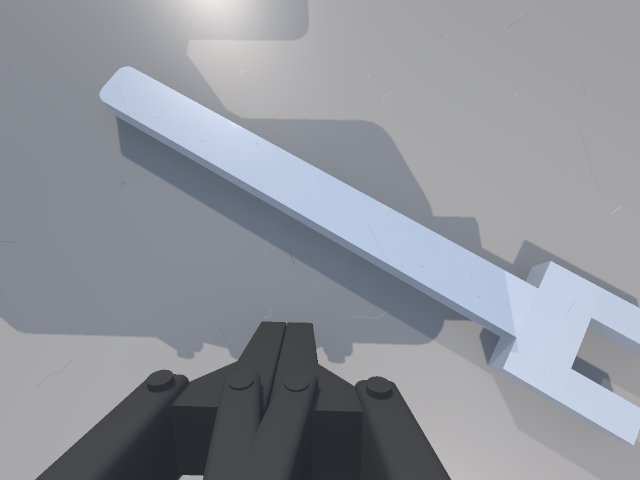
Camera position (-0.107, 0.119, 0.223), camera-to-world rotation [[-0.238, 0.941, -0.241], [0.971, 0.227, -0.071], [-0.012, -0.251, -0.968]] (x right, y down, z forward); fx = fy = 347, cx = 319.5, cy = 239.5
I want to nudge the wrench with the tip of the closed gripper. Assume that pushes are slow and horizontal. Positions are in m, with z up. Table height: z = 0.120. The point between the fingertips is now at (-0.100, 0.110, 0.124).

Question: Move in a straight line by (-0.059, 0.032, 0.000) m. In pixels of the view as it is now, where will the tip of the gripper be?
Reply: (439, 177)

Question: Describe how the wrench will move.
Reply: It slides, and turns counterclockwise by about 20° (seen from above).

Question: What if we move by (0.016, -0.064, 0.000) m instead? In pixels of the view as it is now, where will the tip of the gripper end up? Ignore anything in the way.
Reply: (46, 349)

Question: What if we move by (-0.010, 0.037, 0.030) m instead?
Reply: (475, 353)
